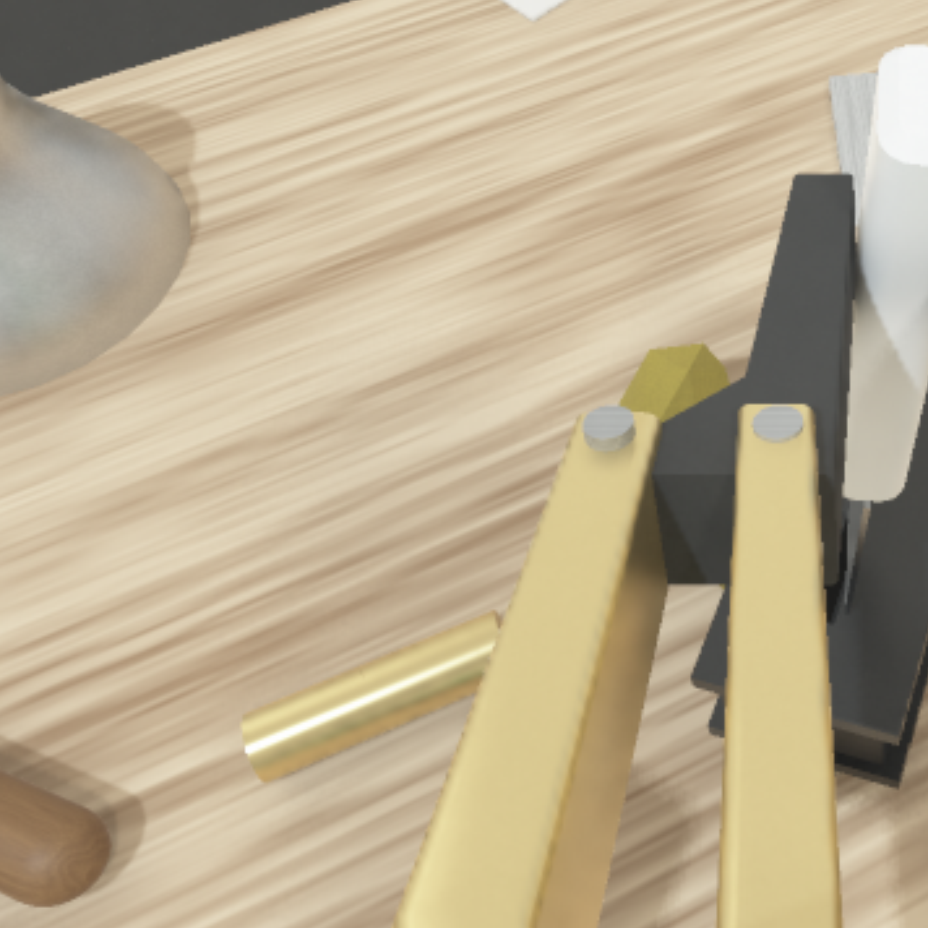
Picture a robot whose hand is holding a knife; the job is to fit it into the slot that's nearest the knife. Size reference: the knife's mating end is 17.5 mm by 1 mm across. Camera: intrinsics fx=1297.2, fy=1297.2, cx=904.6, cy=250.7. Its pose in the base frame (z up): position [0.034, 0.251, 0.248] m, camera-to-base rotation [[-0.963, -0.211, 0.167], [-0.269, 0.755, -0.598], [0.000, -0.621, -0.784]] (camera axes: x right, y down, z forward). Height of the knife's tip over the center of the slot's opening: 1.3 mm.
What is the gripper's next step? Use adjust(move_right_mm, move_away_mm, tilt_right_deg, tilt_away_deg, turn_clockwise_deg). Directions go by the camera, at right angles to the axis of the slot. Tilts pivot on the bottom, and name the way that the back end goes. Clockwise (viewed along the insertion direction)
adjust(-1.6, 1.1, -6, 2, 16)
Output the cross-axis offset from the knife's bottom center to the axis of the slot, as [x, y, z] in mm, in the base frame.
[1.9, -0.5, 0.0]
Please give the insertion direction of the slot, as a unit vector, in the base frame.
[0.00, 0.00, -1.00]
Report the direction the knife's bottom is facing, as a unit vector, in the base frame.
[0.11, 0.01, -0.99]
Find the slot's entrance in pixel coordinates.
(838, 566)
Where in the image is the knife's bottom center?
(848, 568)
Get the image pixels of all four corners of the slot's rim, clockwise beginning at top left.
(846, 515), (862, 520), (830, 618), (813, 614)
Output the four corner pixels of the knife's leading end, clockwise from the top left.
(847, 522), (850, 522), (848, 615), (845, 615)
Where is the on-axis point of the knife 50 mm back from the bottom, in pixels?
(872, 428)
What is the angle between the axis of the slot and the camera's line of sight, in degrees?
25°
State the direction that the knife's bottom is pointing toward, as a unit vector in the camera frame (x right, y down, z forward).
[-0.11, 0.60, 0.79]
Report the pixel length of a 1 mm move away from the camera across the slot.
5.2
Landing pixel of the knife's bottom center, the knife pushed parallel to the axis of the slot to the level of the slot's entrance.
(848, 571)
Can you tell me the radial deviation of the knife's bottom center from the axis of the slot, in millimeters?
2.0 mm
